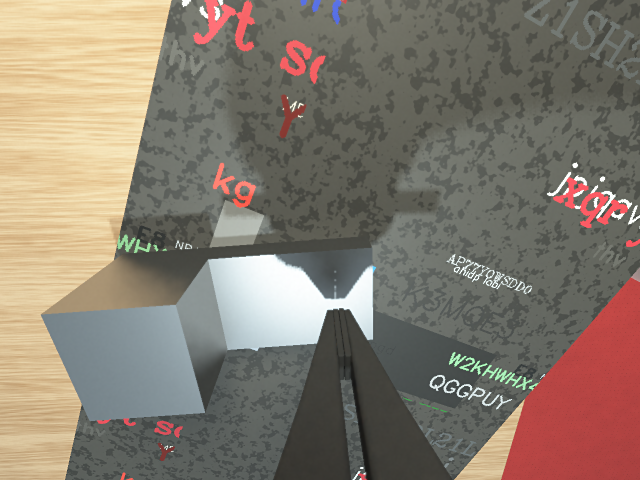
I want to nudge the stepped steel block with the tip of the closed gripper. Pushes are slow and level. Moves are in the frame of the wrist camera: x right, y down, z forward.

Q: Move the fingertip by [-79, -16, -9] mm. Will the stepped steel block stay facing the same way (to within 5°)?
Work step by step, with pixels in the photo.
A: The push goes from [338, 318] to [148, 284].
In the photo, it goes mostly left.
The center of mass is at [205, 314]. Projected to the push's height, it's at [198, 328].
The push's line passes above the center of mass.
Pushing left, above the center of mass, turns it counterclockwise.
Answer: No.
